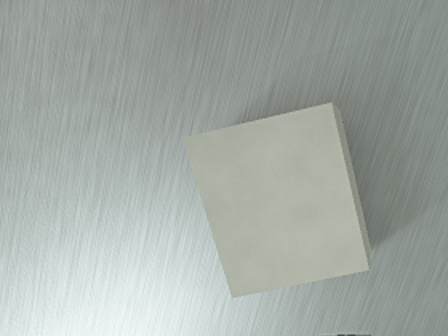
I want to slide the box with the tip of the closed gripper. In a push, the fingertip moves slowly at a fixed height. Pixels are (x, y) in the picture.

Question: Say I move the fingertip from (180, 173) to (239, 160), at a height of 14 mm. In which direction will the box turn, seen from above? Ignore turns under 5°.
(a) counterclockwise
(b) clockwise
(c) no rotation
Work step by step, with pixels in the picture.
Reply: In the picture, it goes mostly right.
The center of mass is at (287, 200). Projected to the push's height, it's at (292, 198).
The push's line passes above the center of mass.
Pushing right, above the center of mass, turns it clockwise.
Answer: b
